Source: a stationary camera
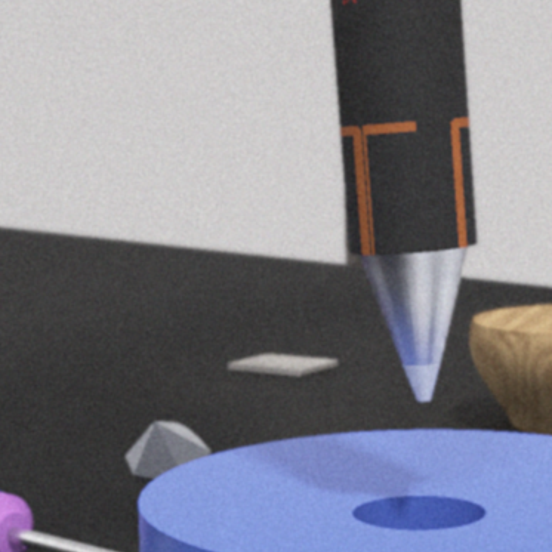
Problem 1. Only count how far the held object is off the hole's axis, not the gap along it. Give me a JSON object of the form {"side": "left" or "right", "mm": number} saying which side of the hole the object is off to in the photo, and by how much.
{"side": "right", "mm": 0.9}
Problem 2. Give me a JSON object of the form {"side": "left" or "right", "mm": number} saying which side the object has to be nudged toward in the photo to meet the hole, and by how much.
{"side": "left", "mm": 0.9}
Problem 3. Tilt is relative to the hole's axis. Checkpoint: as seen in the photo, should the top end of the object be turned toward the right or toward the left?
right
